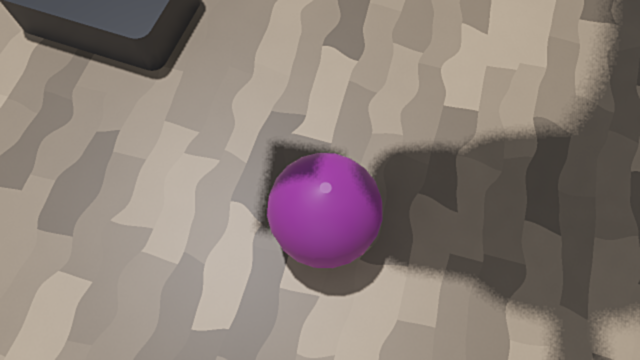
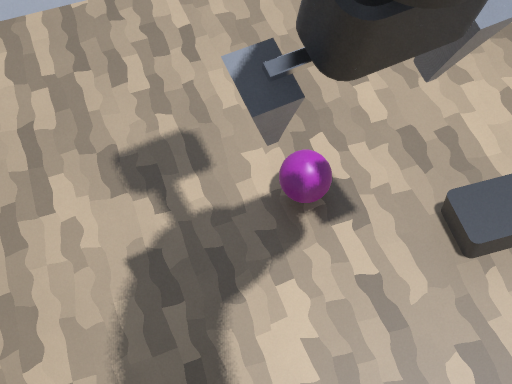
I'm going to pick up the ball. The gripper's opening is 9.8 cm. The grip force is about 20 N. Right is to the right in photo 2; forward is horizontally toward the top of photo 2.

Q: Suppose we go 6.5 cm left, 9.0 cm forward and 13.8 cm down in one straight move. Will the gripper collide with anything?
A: No.
